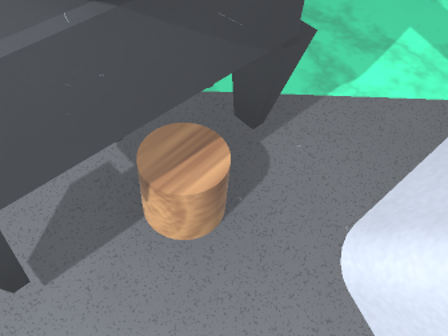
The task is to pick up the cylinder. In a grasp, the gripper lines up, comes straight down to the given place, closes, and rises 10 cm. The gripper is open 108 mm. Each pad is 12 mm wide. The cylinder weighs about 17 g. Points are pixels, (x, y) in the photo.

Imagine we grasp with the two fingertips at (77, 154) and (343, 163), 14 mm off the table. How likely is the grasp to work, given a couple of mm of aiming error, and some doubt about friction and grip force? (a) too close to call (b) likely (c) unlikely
a
